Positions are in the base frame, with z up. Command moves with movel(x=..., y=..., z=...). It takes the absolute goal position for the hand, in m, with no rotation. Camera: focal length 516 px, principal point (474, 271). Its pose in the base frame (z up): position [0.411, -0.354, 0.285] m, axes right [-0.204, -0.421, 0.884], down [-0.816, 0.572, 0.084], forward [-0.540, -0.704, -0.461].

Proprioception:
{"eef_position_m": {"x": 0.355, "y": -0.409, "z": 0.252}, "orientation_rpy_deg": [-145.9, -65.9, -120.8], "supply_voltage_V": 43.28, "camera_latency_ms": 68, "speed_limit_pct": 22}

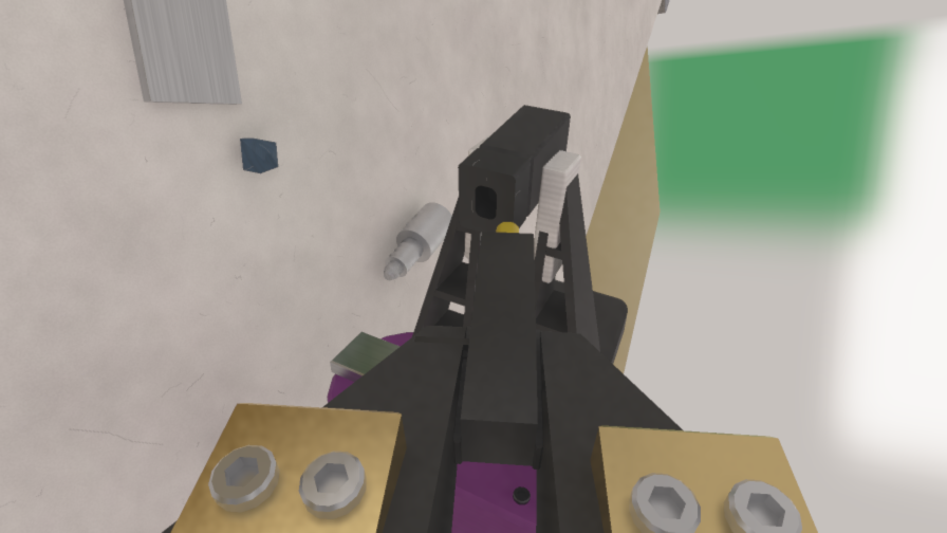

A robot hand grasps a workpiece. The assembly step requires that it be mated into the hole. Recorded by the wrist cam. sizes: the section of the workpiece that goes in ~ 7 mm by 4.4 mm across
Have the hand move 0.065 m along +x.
movel(x=0.420, y=-0.409, z=0.252)
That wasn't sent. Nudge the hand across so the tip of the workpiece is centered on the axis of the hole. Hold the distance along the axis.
movel(x=0.360, y=-0.409, z=0.247)
